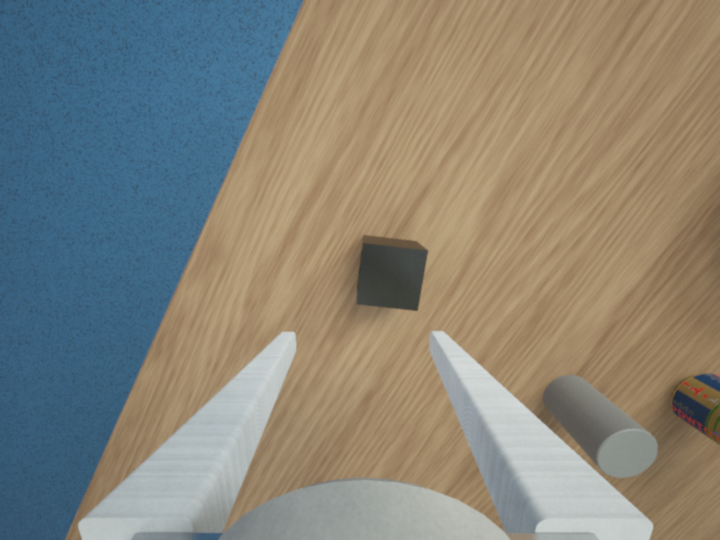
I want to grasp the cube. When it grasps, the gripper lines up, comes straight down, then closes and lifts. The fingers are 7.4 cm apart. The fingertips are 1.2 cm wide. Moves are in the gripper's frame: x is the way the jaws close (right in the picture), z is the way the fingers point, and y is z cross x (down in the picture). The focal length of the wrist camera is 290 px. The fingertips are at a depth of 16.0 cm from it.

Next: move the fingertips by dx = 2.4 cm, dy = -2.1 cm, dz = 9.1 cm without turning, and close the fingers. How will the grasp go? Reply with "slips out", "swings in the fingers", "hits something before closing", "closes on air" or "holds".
holds

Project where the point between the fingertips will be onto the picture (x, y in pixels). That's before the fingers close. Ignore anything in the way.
(390, 265)

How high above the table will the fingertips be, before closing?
1.0 cm

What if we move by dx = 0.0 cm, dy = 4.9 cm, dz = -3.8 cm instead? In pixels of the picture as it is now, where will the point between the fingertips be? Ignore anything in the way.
(363, 474)

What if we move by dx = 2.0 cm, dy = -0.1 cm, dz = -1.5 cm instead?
(402, 353)

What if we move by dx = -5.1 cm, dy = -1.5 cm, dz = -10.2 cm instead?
(109, 515)

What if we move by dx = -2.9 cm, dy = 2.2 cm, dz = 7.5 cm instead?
(327, 322)
